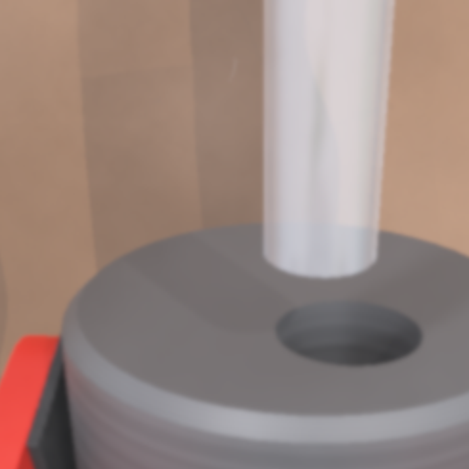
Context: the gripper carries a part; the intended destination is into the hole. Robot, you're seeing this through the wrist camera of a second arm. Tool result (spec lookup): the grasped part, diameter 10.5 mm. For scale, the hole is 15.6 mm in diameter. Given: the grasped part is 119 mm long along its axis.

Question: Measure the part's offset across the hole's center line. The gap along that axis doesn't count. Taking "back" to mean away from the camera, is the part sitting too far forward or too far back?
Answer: too far forward
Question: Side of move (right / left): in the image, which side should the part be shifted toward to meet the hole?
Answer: Right
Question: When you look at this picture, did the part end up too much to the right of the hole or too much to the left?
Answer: left
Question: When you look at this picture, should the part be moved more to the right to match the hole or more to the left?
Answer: right
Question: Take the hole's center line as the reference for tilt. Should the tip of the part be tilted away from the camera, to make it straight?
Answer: No
